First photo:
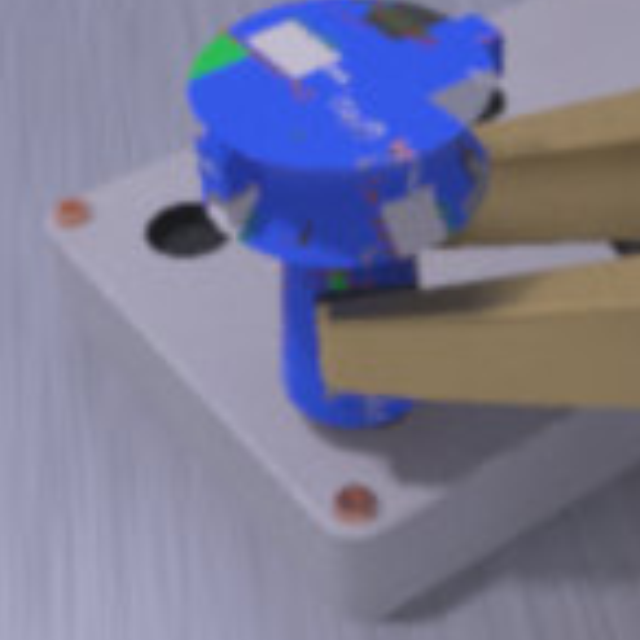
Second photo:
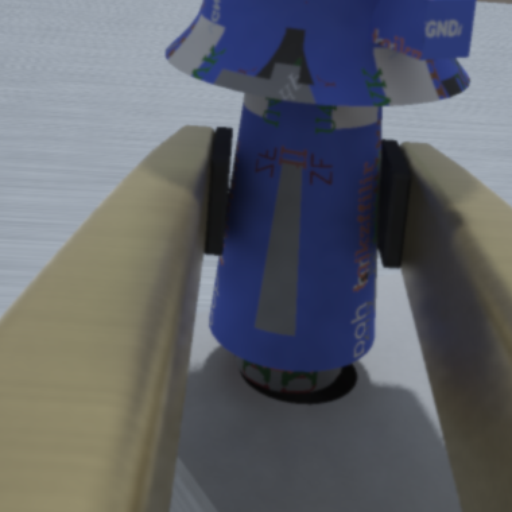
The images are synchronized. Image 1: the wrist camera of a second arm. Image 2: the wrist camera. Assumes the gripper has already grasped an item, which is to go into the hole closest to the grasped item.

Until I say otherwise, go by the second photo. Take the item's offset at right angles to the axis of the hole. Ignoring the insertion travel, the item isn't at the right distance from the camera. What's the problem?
It's too far from the camera.
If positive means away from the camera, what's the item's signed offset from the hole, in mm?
+1 mm
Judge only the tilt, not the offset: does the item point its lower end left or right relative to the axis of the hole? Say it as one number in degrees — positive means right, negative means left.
0
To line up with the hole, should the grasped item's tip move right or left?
Right
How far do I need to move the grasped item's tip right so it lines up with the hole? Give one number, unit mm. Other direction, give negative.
1
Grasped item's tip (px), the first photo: (357, 400)
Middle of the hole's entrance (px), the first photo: (362, 394)
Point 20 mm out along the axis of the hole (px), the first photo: (358, 298)
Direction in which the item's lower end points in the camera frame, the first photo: [0.04, 0.66, 0.75]
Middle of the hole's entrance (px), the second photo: (298, 369)
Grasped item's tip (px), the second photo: (288, 364)
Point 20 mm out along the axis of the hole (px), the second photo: (311, 236)
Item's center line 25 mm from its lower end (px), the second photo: (304, 196)
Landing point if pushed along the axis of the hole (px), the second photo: (288, 365)
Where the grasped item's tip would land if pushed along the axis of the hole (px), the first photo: (357, 401)
